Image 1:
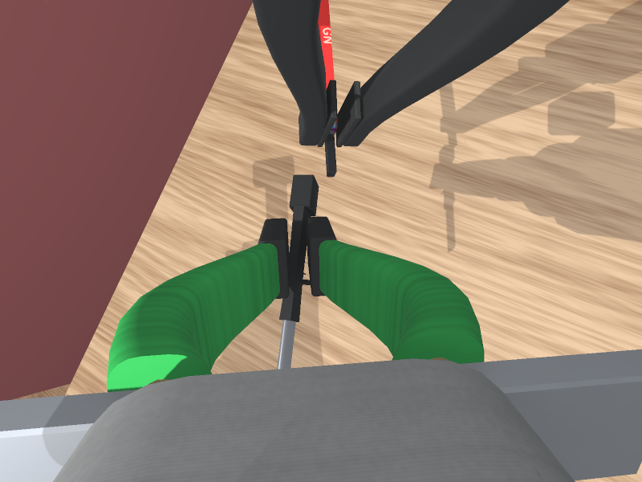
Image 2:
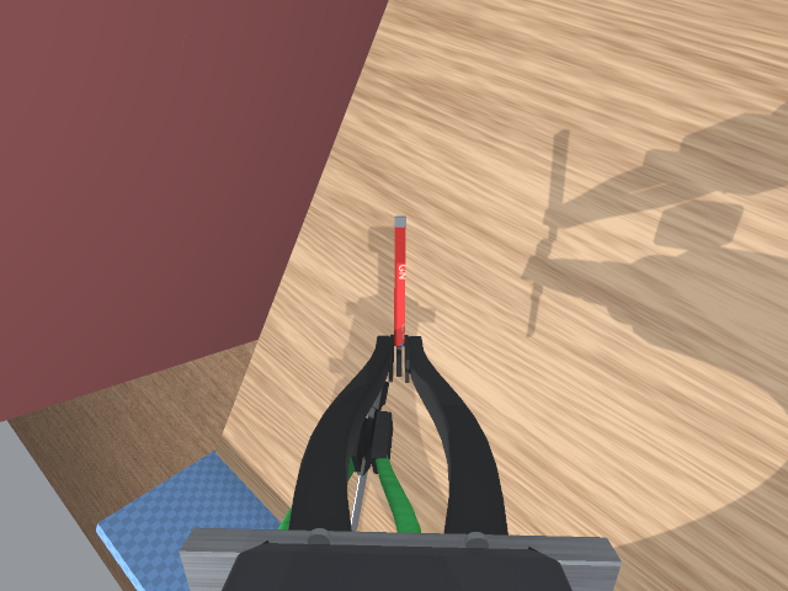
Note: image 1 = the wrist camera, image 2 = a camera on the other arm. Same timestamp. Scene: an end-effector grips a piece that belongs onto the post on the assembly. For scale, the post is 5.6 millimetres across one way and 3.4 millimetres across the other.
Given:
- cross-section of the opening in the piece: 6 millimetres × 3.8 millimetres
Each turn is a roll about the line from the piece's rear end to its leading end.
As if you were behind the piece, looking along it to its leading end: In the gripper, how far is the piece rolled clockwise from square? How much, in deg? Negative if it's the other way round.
-14
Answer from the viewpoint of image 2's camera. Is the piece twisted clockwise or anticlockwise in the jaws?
clockwise
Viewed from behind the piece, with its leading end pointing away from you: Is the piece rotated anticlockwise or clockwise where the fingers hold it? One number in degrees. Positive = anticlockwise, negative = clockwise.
14
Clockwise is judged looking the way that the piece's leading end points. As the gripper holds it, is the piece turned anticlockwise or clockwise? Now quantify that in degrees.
14° anticlockwise
